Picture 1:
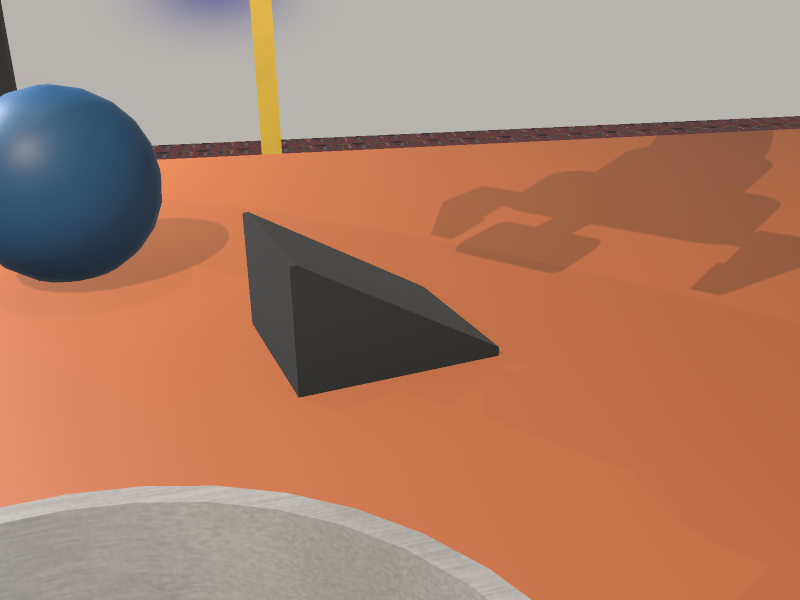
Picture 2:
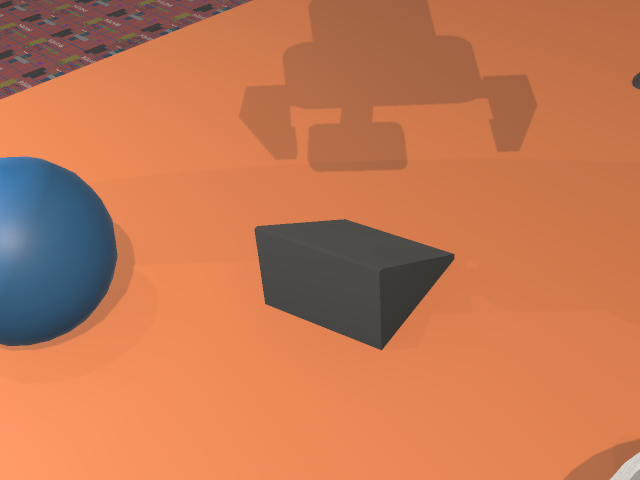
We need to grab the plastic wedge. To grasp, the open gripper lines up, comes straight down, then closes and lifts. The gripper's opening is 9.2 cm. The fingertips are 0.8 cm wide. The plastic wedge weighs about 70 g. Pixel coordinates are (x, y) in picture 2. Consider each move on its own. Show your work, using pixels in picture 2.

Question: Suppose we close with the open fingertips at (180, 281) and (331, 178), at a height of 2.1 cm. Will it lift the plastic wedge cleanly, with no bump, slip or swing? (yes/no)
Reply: Way in: clear.
Between the pads: nothing. They close 0.9 cm to the side of it.
Answer: no

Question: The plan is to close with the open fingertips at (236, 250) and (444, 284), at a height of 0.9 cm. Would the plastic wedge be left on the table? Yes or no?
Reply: Way in: clear.
The fingers overlap it by 2.1 cm from their tips.
Width at the pads: 5.8 cm
Once gripped, the pads press on it about 10° from head-on.
Weight: about 70 g
Center of mass: (349, 268), 0.5 cm horizontally from the middle of where it's gripped
The pads can hold that.
Answer: No

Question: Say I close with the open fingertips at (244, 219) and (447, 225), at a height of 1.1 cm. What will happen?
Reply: Way in: clear.
The fingers overlap it by 0.3 cm from their tips.
They meet a corner or a slope.
That's too steep for friction to hold.
Answer: It slips out of the fingers as they lift.

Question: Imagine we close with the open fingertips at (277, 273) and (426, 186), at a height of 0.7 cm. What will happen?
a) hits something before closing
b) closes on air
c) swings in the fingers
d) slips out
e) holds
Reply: Way in: a finger hits the plastic wedge at (258, 225).
Answer: a

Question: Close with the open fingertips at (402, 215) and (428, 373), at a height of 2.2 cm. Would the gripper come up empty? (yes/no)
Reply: Way in: clear.
The fingers overlap it by 0.8 cm from their tips.
They meet a corner or a slope.
That's too steep for friction to hold.
Answer: yes

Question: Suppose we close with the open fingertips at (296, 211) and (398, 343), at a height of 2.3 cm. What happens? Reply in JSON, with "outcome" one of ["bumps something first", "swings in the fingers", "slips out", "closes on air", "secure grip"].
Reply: Way in: clear.
The fingers overlap it by 1.6 cm from their tips.
They meet a corner or a slope.
That's too steep for friction to hold.
Answer: {"outcome": "slips out"}

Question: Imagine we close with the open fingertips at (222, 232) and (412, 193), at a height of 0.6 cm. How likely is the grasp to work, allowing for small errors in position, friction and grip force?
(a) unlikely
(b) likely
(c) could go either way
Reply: Way in: clear.
Between the pads: nothing. They close 0.5 cm to the side of it.
Answer: a

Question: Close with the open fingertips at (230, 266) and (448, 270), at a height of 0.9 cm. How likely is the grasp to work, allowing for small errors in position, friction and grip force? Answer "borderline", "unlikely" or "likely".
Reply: Way in: clear.
The fingers overlap it by 2.5 cm from their tips.
Width at the pads: 6.3 cm
Once gripped, the pads press on it about 20° from head-on.
Weight: about 70 g
Center of mass: (349, 268), 0.6 cm horizontally from the middle of where it's gripped
The pads can hold that.
Answer: likely
